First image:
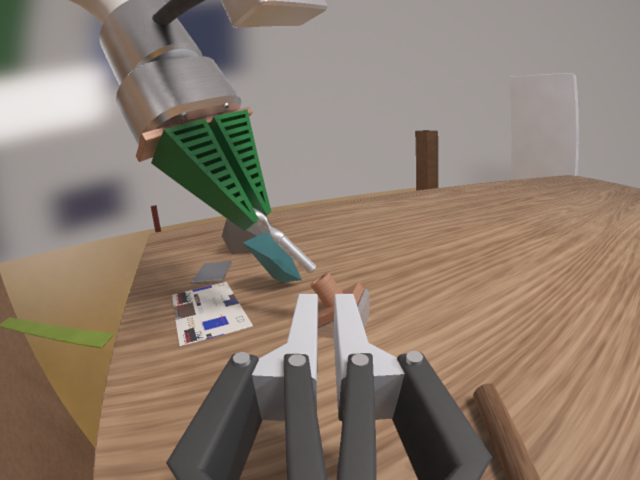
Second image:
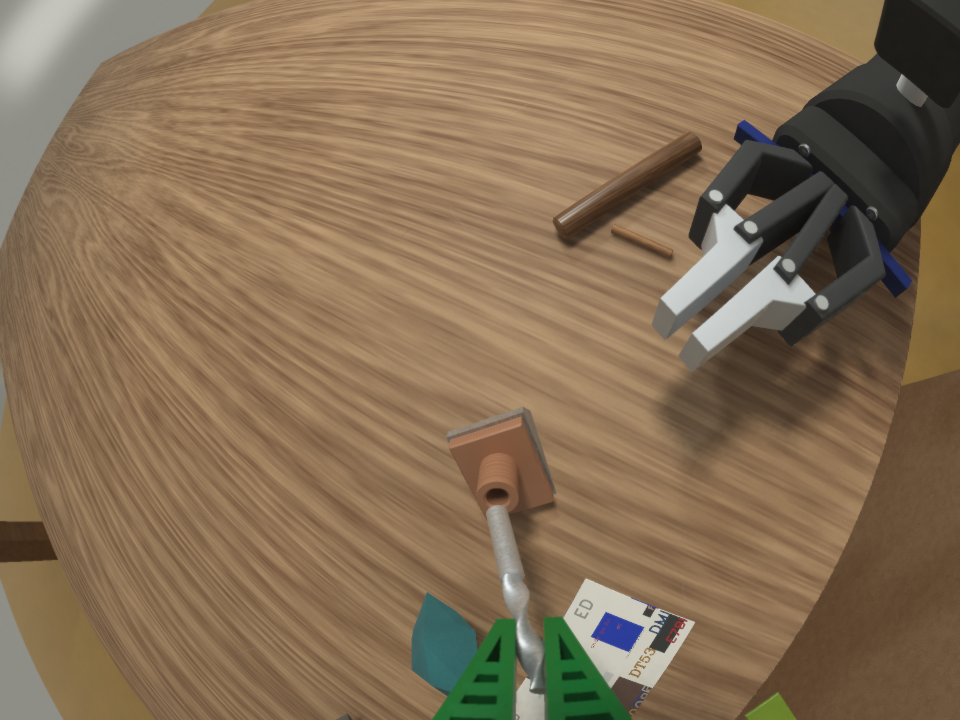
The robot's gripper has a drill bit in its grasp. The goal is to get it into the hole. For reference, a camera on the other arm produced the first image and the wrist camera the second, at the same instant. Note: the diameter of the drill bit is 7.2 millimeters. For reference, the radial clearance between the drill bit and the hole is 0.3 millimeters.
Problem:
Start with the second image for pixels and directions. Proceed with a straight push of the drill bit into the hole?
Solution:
Not yet. Tilt the drill bit's rear end 11° left and 3° to the near side, pivoting on its leading end. Then guide it straight in.
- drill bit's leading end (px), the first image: [313, 270]
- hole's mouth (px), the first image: [319, 278]
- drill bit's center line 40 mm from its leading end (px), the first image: [268, 227]
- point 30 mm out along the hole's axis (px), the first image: [292, 241]
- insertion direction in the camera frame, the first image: [0.57, 0.82, 0.08]
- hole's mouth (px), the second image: [497, 498]
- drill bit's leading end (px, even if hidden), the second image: [496, 511]
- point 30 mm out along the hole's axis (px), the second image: [493, 560]
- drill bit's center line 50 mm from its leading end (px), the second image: [527, 638]
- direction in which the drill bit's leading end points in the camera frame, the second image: [-0.13, -0.38, 0.92]
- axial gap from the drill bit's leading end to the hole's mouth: 7.0 mm
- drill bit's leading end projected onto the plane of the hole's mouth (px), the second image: [497, 498]
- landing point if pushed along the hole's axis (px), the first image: [319, 278]
